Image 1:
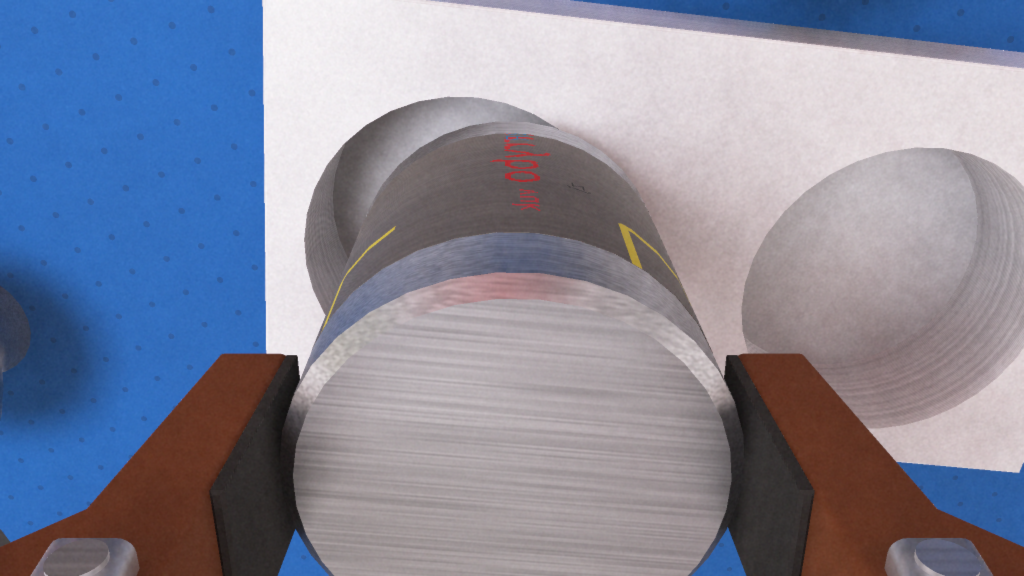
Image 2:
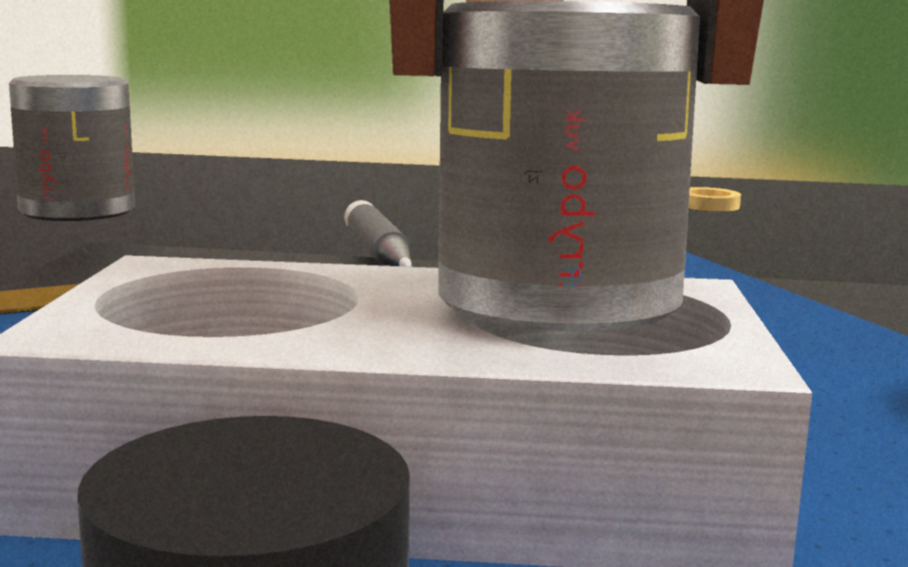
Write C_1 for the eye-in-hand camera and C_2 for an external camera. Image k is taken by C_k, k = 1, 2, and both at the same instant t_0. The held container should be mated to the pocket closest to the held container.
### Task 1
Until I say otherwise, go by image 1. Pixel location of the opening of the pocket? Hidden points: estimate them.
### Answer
[462, 255]
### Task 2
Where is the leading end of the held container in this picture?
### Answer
[508, 262]
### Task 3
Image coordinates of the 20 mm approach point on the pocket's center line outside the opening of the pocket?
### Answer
[456, 299]
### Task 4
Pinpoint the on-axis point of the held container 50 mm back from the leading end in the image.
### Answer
[511, 422]
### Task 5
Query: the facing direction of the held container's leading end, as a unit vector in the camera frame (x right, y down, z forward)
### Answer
[-0.01, -0.44, 0.90]
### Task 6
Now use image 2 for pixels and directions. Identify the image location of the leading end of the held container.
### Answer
[558, 302]
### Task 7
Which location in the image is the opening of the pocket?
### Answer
[596, 313]
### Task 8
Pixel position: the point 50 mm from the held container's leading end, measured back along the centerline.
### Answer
[567, 73]
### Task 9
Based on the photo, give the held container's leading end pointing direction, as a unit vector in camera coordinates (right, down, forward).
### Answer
[-0.02, 0.98, 0.21]
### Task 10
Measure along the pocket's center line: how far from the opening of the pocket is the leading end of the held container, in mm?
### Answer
2 mm
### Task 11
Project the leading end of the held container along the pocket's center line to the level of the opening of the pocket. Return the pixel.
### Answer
[558, 312]
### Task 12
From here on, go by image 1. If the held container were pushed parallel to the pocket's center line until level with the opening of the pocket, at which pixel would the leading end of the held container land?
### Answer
[508, 258]
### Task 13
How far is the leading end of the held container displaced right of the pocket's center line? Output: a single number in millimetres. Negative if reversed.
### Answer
+8
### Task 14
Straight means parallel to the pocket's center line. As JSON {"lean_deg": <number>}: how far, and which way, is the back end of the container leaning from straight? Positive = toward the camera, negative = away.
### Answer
{"lean_deg": -2}
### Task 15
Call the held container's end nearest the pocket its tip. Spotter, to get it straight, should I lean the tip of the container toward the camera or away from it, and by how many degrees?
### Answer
Away from the camera, 2°
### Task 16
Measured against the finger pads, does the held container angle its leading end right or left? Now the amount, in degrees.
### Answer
left, 1°
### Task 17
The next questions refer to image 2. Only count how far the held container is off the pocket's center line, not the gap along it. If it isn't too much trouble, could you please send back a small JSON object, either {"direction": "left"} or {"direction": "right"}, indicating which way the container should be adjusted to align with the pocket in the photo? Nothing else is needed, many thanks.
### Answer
{"direction": "right"}
